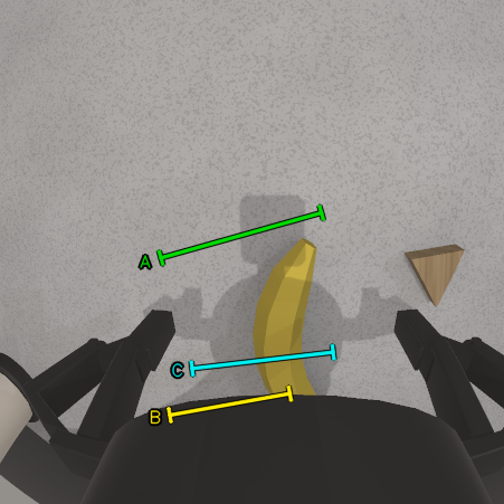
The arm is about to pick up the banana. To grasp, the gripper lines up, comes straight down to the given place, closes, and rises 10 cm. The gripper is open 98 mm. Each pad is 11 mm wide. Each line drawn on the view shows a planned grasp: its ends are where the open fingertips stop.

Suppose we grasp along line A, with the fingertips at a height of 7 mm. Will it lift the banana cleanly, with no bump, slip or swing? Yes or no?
No
